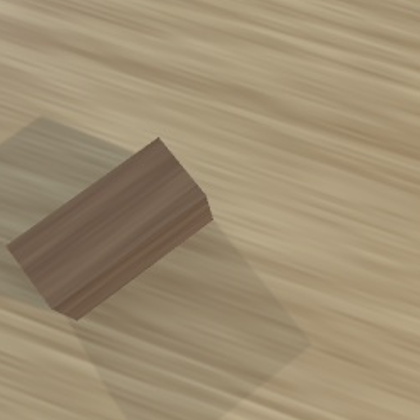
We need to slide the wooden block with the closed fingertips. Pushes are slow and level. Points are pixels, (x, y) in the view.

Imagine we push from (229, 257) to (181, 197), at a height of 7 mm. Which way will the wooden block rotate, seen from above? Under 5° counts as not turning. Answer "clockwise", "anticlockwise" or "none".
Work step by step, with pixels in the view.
In the view, it goes mostly up.
The center of mass is at (116, 231). Projected to the push's height, it's at (122, 238).
The push's line passes right of the center of mass.
Pushing up, right of the center of mass, turns it counterclockwise.
Answer: anticlockwise
